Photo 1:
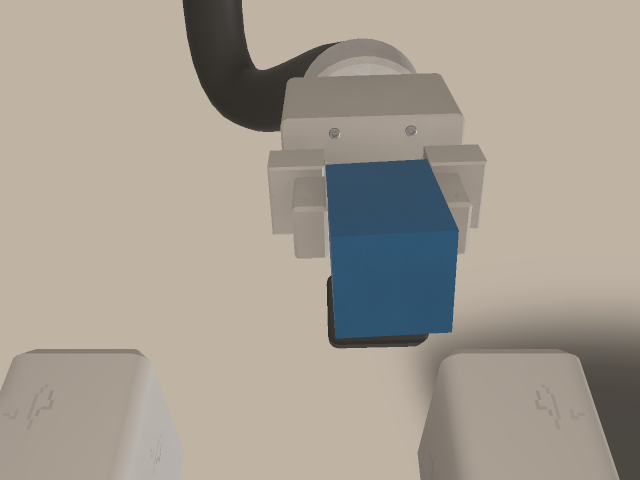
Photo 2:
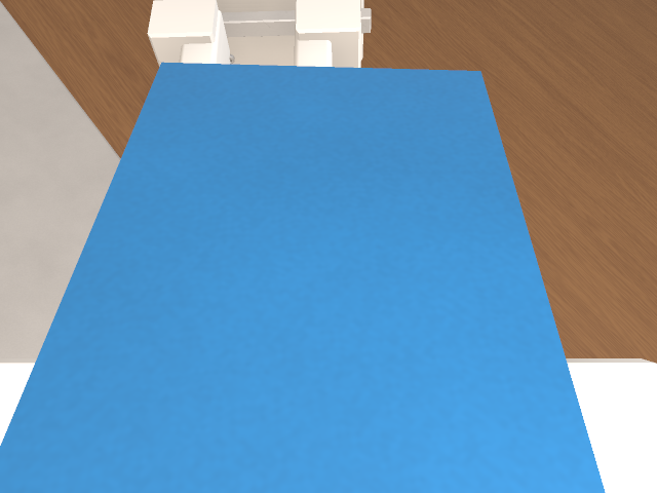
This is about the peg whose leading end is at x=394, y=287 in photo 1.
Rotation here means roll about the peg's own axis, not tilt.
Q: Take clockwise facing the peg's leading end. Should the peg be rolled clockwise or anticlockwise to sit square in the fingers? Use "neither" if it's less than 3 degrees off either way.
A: neither
